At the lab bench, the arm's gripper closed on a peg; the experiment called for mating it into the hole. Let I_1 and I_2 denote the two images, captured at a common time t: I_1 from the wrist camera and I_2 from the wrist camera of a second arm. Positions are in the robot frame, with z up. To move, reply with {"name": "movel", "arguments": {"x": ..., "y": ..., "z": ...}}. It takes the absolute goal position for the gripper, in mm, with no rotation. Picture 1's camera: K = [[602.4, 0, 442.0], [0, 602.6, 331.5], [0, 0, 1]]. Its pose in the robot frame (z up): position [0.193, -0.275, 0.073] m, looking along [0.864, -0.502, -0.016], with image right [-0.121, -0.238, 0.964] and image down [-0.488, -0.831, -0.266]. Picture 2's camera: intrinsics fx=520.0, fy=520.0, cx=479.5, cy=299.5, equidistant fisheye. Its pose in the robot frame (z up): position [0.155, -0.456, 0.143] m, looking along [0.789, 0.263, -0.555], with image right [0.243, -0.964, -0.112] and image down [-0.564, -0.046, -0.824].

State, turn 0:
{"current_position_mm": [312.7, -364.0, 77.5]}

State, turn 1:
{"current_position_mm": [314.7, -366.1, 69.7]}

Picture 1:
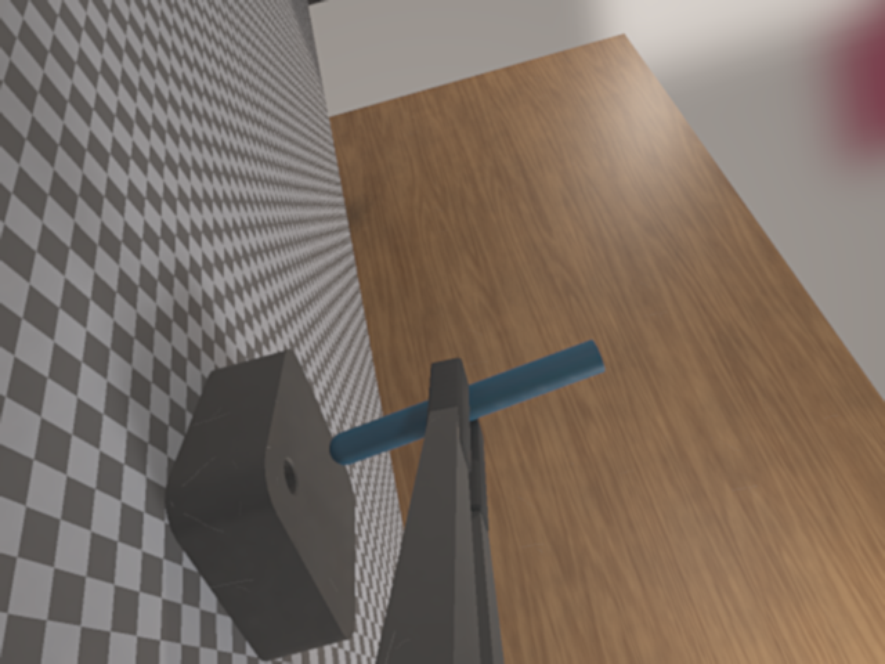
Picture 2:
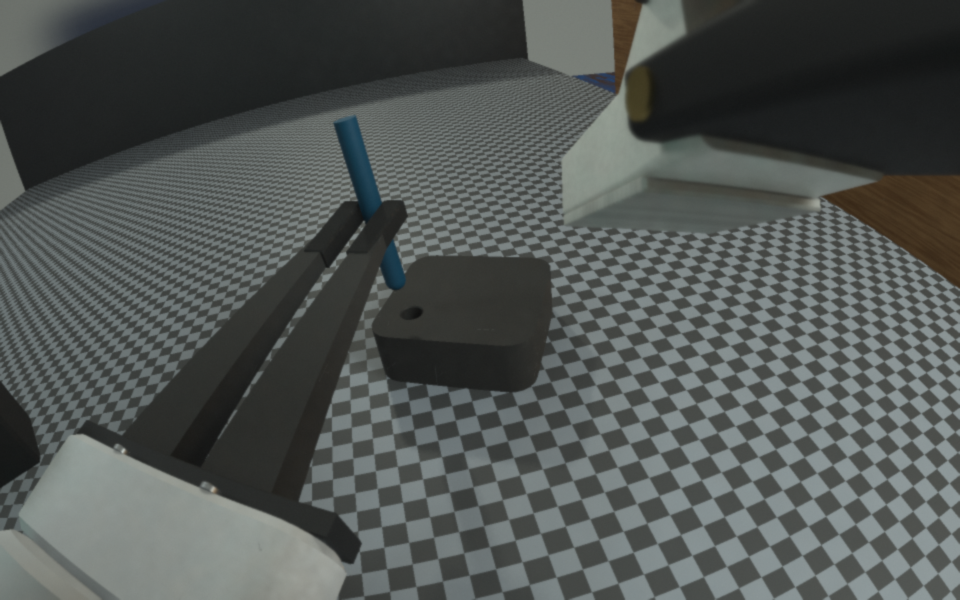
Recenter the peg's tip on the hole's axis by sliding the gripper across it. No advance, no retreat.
{"name": "movel", "arguments": {"x": 314.5, "y": -369.7, "z": 69.7}}

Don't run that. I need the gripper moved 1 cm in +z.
{"name": "movel", "arguments": {"x": 314.7, "y": -366.1, "z": 79.7}}
